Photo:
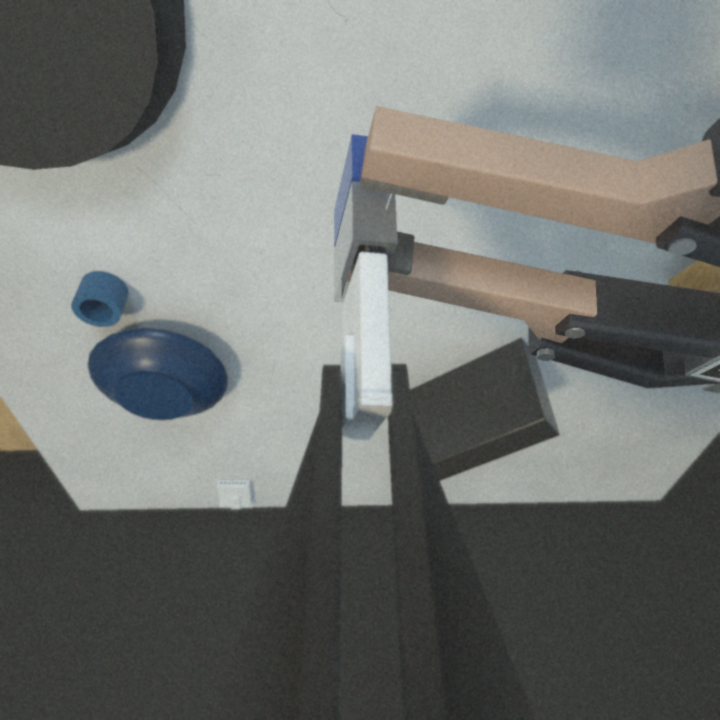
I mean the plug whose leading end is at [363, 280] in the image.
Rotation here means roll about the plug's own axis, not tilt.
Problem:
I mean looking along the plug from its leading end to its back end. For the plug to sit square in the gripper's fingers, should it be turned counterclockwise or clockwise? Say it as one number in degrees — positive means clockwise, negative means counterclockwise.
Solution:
+11
